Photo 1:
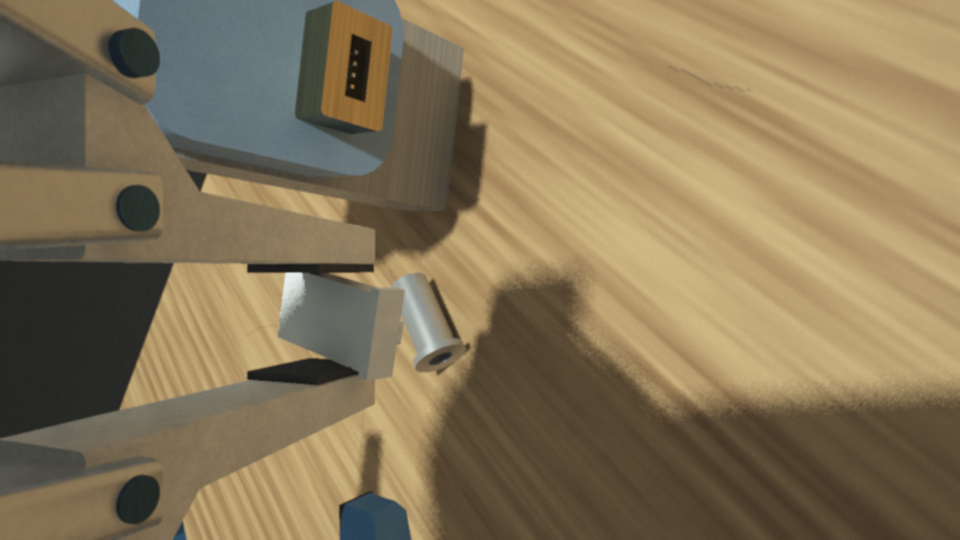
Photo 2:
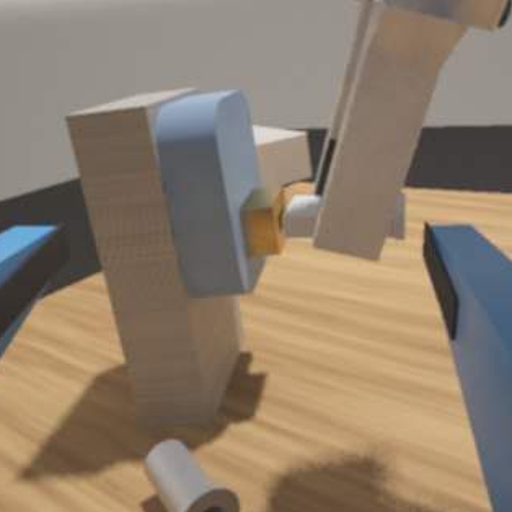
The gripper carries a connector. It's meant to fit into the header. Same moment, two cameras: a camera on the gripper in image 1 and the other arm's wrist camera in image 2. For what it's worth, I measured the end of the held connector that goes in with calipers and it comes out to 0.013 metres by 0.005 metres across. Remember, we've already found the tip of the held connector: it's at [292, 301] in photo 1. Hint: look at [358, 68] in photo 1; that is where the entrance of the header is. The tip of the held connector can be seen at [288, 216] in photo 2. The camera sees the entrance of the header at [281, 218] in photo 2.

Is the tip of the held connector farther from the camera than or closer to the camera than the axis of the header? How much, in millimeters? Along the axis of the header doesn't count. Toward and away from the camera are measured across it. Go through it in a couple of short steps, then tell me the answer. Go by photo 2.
Photo 2: leading end at [288, 216], header at [281, 218]
Photo 1: leading end at [292, 301], header at [358, 68]
Let g be the gap along the axis, d the offset away from photo 2's camera, and s the offset downward in photo 2
s ≈ -0.4 mm
In photo 2 it looks 1.6 mm out along the axis: 0.98 g + 0.18 d = 1.6
In photo 1 it looks 37.0 mm across the axis (down is positive): -0.71 d + 0.71 s = 37.0
Solving: g = 11.3 mm, d = -52.5 mm
So: Closer, 52.5 mm

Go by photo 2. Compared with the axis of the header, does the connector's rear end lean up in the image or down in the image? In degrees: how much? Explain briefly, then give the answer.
Leading end at [288, 216]
20 mm back along its center line: [378, 215]
If it were straight, that would be at [378, 206]
The difference has a component of 8.7 px down in the image
At about 4.6 px/mm, that's 8.7 / 4.6 = 1.9 mm
Its rear end leans asin(1.9 / 20) = 5° that way, so its leading end points up in the image
So: Down, 5°

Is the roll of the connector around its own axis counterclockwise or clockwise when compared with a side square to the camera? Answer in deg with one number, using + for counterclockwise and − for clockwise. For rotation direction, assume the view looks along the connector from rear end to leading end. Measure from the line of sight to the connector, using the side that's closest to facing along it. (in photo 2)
21

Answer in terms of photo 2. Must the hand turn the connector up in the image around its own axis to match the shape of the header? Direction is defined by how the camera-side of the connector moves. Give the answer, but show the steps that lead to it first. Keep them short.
Across its leading end, its midline runs from [287, 205] to [289, 226]
Matched to the header, that would run from [288, 205] to [289, 226]
So it's rolled about 2° down in the image
So: Yes

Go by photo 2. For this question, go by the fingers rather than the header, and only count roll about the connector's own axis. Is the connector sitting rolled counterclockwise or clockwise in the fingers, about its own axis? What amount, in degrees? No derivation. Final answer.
Clockwise, 2°

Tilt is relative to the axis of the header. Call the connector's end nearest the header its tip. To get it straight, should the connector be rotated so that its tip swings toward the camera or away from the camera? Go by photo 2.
Toward the camera

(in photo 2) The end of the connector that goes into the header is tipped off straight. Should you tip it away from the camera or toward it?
toward

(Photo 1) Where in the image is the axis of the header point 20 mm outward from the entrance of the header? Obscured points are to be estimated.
[420, 54]

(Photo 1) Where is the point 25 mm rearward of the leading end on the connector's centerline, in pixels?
[383, 333]

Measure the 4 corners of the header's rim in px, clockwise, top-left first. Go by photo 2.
[283, 204], [285, 219], [280, 233], [277, 217]

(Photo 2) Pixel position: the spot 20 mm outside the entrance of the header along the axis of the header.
[344, 212]

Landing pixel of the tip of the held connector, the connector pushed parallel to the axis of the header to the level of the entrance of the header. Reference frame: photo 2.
[240, 221]

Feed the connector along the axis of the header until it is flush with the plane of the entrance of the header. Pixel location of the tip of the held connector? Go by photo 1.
[263, 295]
